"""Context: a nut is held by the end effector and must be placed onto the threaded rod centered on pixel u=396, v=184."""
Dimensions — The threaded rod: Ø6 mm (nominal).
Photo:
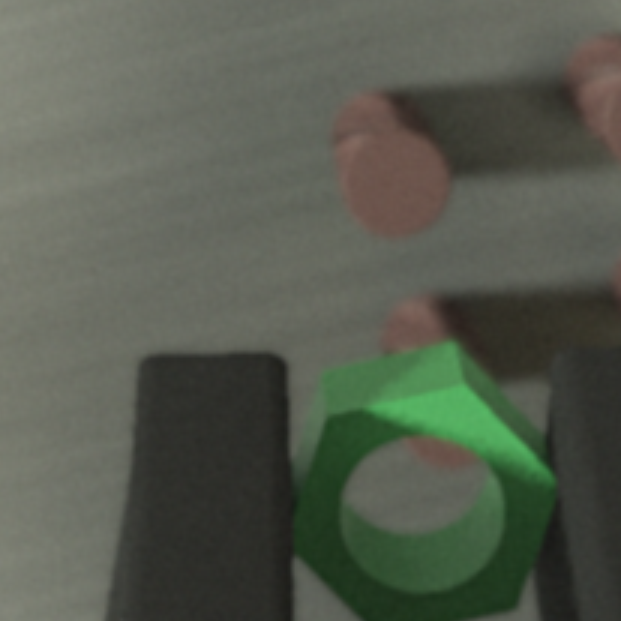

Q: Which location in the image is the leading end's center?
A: (412, 460)
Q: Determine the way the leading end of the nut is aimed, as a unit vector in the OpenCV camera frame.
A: [-0.01, -0.13, 0.99]
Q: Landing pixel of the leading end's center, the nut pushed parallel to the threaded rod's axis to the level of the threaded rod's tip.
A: (381, 321)
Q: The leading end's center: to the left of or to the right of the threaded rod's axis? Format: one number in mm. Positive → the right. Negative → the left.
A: -0.8
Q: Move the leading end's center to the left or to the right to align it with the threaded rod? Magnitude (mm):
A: Right, 0.8 mm
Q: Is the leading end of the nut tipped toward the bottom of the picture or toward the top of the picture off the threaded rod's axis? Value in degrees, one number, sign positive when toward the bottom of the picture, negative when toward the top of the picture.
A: -5.1
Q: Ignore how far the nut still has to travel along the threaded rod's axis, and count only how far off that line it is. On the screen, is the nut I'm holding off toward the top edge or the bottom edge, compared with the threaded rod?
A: bottom
